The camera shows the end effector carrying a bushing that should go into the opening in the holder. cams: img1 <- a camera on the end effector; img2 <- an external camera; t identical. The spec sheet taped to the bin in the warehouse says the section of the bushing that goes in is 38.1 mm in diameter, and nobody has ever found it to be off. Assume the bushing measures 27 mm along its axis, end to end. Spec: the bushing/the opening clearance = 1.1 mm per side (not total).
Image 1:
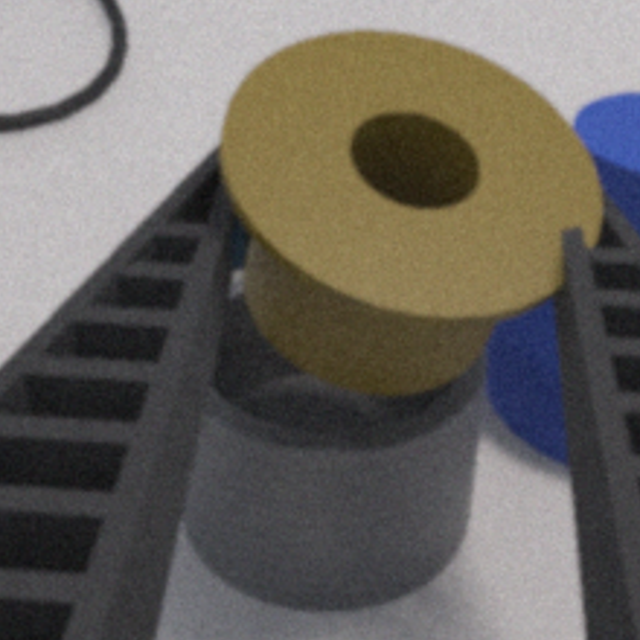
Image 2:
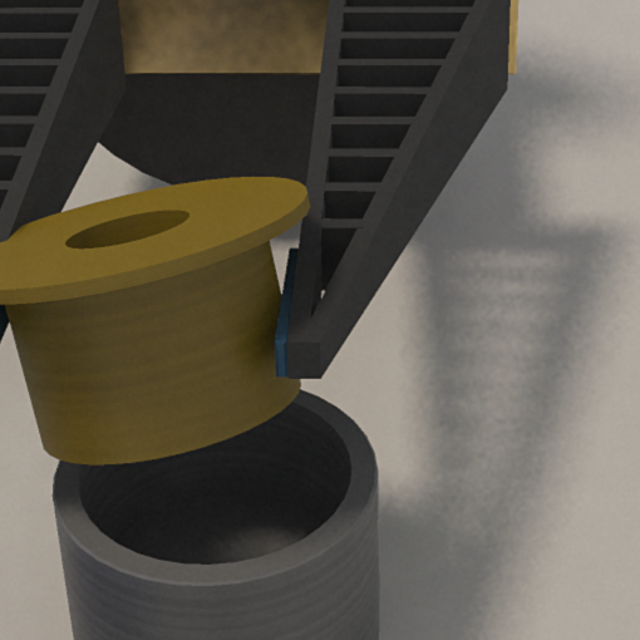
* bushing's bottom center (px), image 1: (370, 285)
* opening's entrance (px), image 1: (330, 345)
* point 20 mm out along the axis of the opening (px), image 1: (333, 234)
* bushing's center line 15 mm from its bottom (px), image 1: (393, 220)
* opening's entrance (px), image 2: (215, 471)
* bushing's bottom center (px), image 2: (172, 409)
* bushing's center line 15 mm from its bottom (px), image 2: (147, 312)
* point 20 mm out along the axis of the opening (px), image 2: (206, 360)
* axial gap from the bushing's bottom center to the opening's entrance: 11.3 mm
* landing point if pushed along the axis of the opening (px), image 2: (177, 471)
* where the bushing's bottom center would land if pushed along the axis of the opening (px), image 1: (367, 347)
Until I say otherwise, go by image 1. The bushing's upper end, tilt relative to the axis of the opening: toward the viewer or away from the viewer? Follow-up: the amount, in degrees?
17° toward
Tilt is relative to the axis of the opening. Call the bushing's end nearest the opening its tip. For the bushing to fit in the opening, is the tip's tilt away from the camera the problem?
Yes
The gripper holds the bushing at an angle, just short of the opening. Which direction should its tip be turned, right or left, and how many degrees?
Right, 11 degrees
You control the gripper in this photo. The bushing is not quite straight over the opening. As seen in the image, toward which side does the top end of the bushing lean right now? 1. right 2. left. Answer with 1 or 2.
1
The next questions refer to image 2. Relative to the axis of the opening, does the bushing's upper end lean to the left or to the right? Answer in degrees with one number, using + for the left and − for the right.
8
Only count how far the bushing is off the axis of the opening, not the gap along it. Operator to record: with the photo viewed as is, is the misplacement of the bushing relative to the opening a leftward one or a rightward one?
Leftward
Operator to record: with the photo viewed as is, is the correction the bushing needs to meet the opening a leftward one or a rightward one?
Rightward
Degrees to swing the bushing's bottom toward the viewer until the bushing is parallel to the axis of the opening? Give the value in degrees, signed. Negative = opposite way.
-18
